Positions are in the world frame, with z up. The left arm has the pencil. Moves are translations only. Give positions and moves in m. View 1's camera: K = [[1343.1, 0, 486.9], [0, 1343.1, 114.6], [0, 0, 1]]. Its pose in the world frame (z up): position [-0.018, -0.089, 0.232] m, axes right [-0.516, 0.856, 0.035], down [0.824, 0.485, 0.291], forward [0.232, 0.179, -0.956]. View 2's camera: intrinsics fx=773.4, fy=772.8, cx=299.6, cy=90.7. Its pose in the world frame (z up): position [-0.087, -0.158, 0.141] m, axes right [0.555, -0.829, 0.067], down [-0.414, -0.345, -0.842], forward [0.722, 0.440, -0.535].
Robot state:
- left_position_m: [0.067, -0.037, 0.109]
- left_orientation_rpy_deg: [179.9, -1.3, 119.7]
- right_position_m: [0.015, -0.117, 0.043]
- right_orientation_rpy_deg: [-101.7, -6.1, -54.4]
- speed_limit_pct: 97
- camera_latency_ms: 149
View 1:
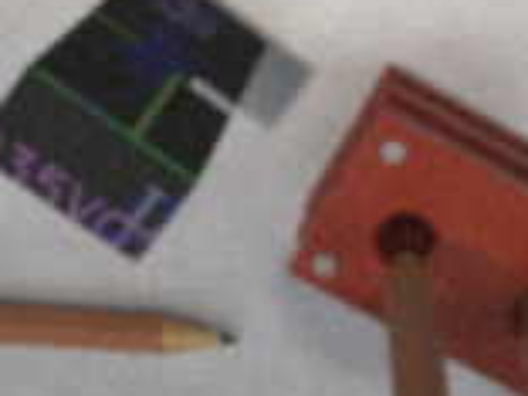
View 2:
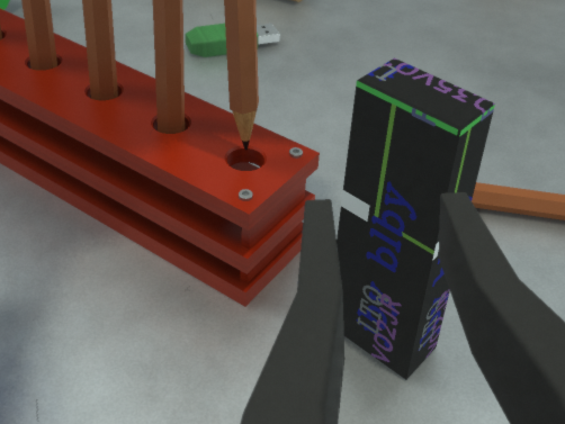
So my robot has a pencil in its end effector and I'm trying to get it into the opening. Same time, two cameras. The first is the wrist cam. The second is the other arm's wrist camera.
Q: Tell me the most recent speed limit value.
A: 97%
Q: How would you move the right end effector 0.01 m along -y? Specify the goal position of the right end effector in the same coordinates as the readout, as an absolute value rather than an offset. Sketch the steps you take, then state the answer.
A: Now at [0.015, -0.117, 0.043]
Move by [0.000, -0.010, 0.000]
x: 0.015 + 0.000 = 0.015
y: -0.117 - 0.010 = -0.127
z: 0.043 + 0.000 = 0.043
=> [0.015, -0.127, 0.043]
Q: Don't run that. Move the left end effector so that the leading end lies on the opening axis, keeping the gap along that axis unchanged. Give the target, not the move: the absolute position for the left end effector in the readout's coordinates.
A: [0.067, -0.037, 0.109]
